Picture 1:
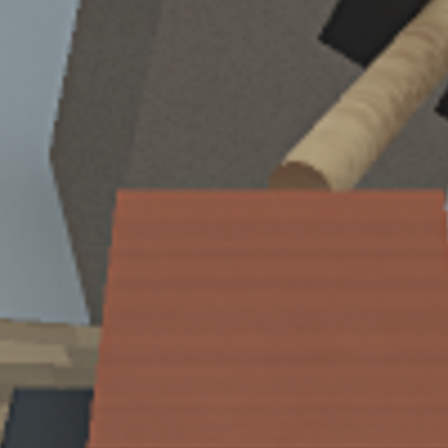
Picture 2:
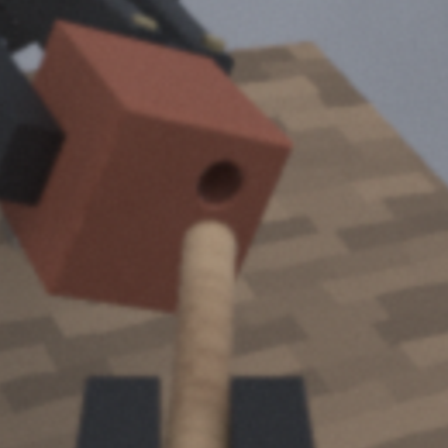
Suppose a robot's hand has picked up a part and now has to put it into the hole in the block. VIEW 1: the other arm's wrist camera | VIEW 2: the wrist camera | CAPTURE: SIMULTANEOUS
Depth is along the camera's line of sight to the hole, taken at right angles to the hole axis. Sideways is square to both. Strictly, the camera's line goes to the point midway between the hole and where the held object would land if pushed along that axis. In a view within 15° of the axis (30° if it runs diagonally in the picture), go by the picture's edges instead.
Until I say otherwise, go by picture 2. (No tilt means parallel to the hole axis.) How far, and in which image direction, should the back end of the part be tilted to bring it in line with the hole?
20° to the right
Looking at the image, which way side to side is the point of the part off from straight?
Right
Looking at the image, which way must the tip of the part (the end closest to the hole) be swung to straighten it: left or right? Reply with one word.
left
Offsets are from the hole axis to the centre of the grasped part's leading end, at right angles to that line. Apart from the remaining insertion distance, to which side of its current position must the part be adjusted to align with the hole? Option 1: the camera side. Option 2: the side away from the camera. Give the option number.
2
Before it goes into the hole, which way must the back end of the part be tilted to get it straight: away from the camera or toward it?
The back end must be tilted 15° away from the camera.
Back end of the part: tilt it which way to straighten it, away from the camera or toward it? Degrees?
Away from the camera, 15°
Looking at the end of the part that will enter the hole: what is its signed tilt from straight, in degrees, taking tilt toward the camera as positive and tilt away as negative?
-15°
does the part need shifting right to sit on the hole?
yes
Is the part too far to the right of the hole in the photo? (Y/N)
N
